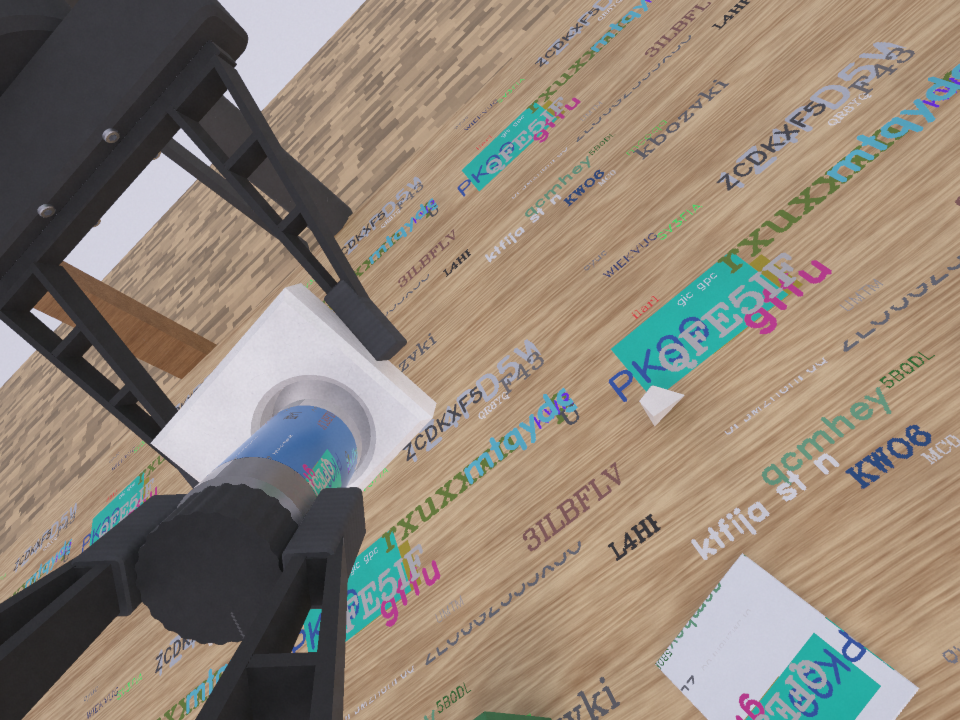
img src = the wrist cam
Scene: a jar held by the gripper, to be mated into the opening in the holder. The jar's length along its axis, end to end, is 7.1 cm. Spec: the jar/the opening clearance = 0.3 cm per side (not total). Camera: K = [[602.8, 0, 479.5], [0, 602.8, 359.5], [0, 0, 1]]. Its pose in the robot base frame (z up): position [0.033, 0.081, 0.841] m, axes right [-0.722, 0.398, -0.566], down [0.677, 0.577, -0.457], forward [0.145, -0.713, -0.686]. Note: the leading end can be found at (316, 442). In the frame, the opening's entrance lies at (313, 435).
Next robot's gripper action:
It's lined up and straight, so guide it straight in.
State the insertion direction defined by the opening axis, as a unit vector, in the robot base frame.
[0.00, -0.82, -0.58]
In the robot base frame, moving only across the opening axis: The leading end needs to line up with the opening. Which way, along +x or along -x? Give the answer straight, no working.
+x
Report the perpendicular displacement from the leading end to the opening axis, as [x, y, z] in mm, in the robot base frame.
[1.2, -1.0, 1.4]
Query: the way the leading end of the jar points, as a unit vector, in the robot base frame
[0.00, -0.82, -0.58]
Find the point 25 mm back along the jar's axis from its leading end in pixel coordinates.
(289, 476)
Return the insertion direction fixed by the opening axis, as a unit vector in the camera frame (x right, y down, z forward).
[0.00, -0.21, 0.98]
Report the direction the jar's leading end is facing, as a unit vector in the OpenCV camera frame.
[0.00, -0.21, 0.98]
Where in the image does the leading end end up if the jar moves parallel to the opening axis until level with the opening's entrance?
(320, 436)
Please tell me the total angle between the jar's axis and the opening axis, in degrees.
0
